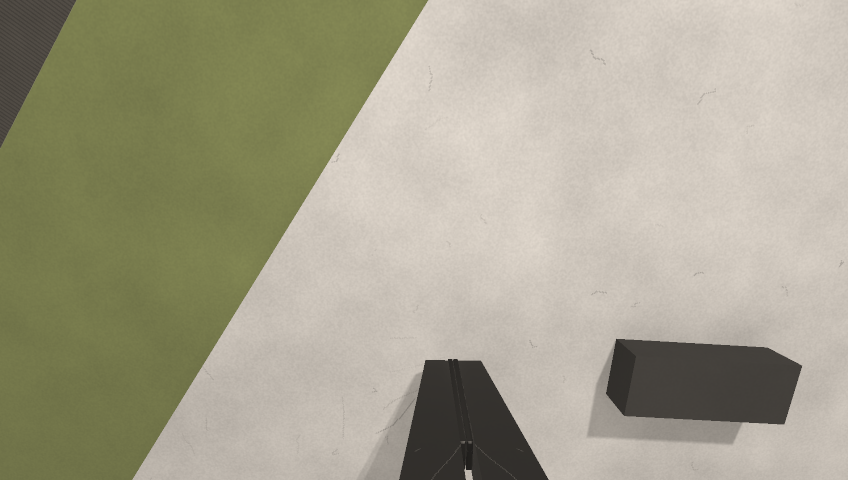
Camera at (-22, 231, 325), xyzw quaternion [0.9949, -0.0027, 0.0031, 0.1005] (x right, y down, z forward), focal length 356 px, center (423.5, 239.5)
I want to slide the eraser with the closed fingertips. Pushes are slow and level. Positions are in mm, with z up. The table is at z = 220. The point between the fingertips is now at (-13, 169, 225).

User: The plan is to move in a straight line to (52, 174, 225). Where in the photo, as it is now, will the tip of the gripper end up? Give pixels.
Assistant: (662, 353)

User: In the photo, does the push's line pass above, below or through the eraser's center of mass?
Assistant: Above it

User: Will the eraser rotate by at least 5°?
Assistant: Yes.

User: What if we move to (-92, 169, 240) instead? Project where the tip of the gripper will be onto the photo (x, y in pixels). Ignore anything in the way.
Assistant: (161, 404)
